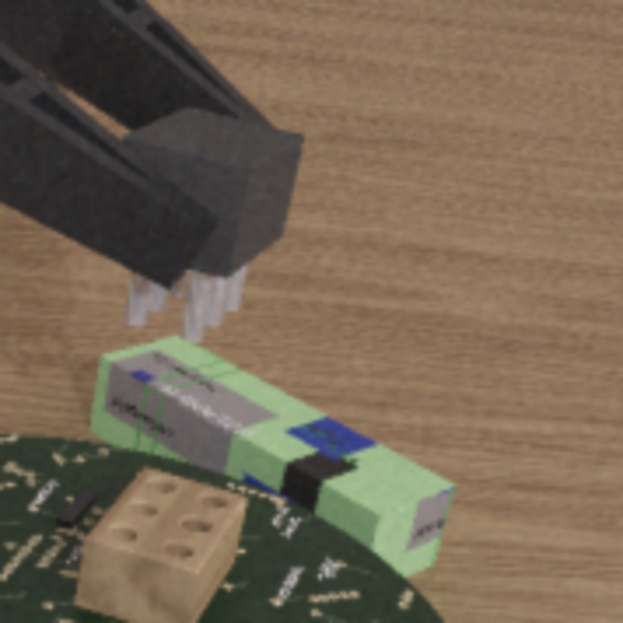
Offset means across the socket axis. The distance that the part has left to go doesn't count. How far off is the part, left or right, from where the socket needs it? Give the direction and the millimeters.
3.2 mm left

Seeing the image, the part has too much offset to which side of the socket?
The left

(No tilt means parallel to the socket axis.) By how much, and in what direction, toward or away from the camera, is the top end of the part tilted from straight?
4° away from the camera

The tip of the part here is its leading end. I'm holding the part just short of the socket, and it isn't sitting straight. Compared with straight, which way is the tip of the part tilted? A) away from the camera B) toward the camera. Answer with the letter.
B

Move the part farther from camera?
No

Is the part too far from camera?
Yes
